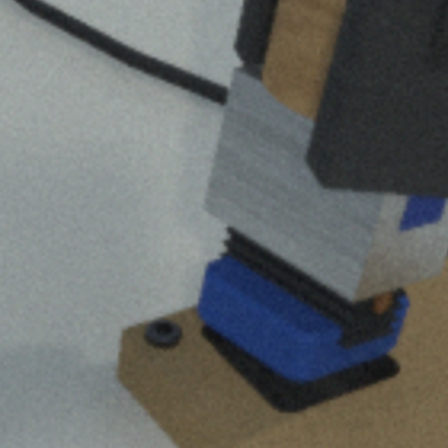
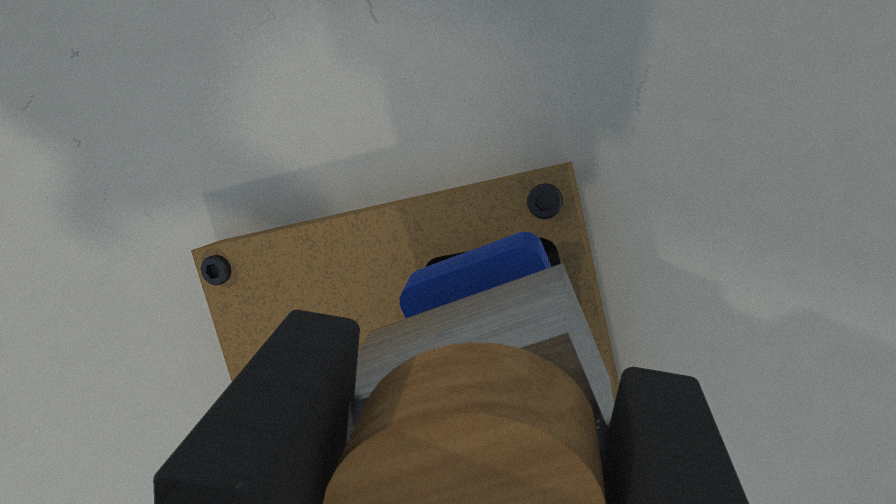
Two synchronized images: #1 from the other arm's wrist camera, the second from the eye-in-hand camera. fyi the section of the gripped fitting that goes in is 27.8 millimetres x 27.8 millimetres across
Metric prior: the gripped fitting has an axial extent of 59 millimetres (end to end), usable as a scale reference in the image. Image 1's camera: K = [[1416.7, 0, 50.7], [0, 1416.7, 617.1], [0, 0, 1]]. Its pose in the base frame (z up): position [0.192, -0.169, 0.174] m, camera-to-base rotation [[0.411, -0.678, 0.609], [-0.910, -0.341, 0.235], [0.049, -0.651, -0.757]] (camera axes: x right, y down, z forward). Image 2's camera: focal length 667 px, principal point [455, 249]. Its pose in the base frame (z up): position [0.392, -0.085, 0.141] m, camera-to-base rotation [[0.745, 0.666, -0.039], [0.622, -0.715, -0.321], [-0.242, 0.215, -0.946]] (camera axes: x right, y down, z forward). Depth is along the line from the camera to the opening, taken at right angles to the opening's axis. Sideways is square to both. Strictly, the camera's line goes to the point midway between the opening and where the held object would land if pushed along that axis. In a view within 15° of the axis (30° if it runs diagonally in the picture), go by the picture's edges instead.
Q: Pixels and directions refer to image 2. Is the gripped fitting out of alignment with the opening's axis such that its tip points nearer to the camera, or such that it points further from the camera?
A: Nearer

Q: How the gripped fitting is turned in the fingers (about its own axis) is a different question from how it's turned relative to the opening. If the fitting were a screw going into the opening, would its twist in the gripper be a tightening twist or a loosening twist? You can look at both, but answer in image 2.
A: It would be a loosening twist of 31 degrees.

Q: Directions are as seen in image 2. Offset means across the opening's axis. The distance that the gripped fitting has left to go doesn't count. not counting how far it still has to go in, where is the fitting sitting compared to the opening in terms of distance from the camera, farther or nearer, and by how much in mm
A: nearer, 1.6 mm

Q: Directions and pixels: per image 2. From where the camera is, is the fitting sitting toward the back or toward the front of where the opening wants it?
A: front

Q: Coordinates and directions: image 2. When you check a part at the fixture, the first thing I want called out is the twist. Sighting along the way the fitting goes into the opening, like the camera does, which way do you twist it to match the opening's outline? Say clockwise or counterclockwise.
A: clockwise

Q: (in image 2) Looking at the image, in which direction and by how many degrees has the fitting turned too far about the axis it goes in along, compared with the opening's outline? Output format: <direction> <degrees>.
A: counterclockwise 8

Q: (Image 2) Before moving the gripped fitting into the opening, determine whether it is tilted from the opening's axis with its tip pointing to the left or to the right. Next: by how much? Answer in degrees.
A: 9° left

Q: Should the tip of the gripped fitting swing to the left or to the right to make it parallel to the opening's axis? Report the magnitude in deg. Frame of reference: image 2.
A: 9° right
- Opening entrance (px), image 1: [299, 349]
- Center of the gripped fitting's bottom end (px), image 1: [294, 332]
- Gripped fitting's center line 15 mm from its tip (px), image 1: [315, 256]
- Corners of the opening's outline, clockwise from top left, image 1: [193, 326], [315, 286], [408, 372], [282, 418]
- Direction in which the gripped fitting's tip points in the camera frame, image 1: [-0.14, 0.75, 0.65]
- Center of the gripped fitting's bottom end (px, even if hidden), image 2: [495, 310]
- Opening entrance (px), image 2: [501, 313]
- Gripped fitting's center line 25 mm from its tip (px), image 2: [484, 375]
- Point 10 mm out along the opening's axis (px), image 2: [491, 329]
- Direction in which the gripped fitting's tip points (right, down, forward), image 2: [0.12, -0.34, 0.93]
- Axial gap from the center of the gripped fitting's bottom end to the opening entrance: 4.5 mm
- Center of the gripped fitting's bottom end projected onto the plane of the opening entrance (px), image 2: [499, 304]
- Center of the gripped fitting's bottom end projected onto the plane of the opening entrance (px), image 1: [290, 352]
